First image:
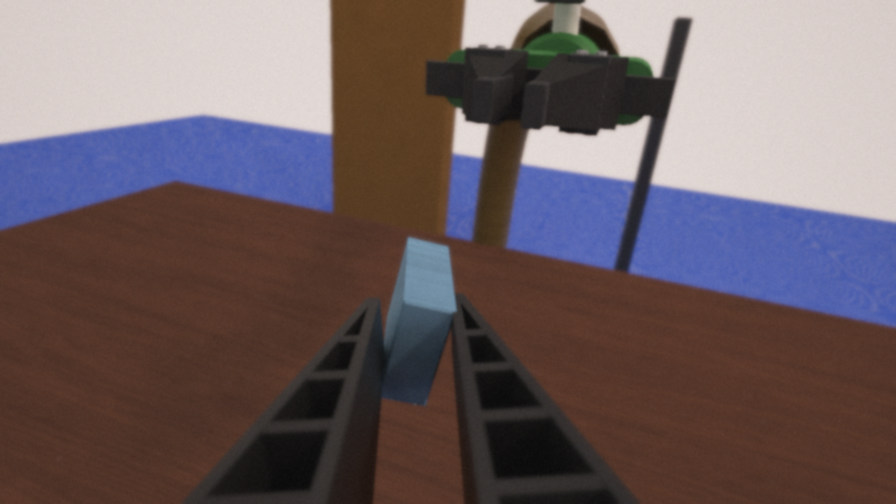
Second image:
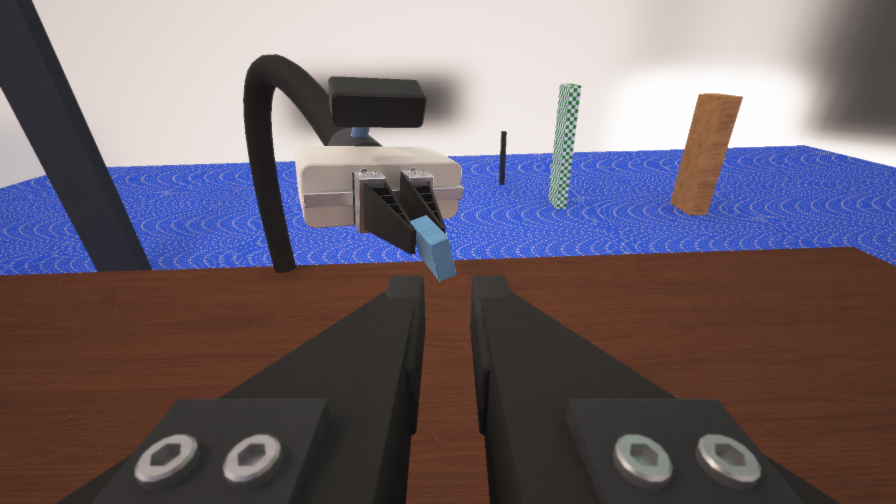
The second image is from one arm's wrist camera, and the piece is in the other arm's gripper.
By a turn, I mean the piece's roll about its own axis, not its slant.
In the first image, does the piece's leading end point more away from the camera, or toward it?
away
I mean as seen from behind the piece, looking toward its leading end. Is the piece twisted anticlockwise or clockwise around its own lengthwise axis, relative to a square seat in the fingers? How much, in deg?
17.2° clockwise
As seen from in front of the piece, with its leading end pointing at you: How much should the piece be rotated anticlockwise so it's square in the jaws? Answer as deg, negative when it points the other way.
-17.2
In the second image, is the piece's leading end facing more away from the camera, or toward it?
toward
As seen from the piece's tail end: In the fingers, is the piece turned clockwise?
yes
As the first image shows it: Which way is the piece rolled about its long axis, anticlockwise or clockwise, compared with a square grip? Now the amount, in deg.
17.2° clockwise
